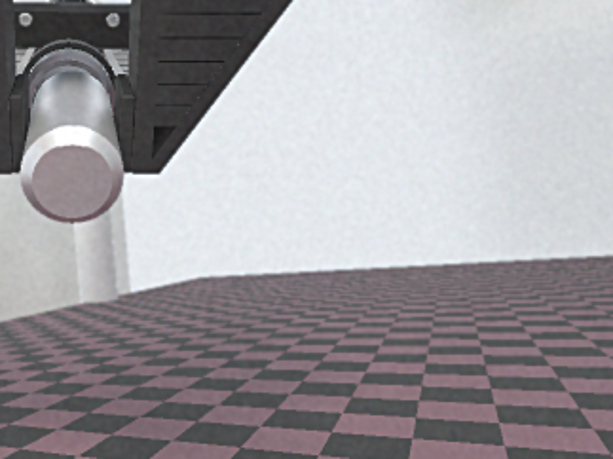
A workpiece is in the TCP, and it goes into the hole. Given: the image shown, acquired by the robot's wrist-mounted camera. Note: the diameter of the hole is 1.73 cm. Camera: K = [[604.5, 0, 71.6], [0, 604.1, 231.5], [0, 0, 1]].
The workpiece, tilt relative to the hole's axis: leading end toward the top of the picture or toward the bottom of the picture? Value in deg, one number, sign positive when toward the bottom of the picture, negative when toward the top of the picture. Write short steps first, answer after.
Leading end at (72, 107)
30 mm back along its center line: (72, 155)
If it were straight, that would be at (72, 137)
The difference has a component of 18.3 px toward the bottom of the picture
At about 5.6 px/mm, that's 18.3 / 5.6 = 3.3 mm
Its back end leans asin(3.3 / 30) = 6° that way, so its leading end points toward the top of the picture
=> -6
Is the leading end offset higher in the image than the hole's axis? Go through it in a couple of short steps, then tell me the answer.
Leading end at (72, 107), hole at (68, 102)
Gap along the axis ≈ 15.5 mm
Pushed straight in, it lands at (71, 96)
Its miss has a component of 6.2 px toward the top of the picture
Scale that way ≈ 4.13 px/mm
Offset = 6.2 / 4.13 = 1.5 mm
=> Yes
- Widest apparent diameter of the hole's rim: 71 px
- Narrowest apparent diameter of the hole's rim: 70 px
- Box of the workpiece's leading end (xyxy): [43, 78, 101, 135]
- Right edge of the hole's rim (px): (103, 102)
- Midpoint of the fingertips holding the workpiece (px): (72, 158)
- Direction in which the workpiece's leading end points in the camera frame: [0.00, -0.47, 0.88]
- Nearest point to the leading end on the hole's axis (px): (68, 114)
